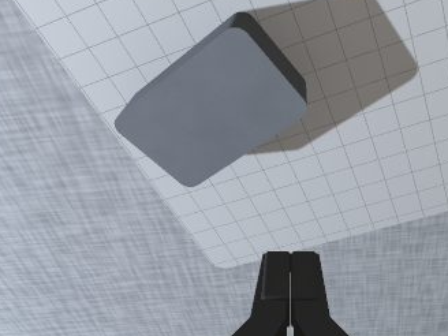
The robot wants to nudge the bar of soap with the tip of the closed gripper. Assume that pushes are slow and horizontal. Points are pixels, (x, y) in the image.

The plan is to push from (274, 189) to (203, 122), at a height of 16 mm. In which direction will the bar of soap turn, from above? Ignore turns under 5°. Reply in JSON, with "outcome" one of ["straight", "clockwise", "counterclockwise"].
{"outcome": "clockwise"}
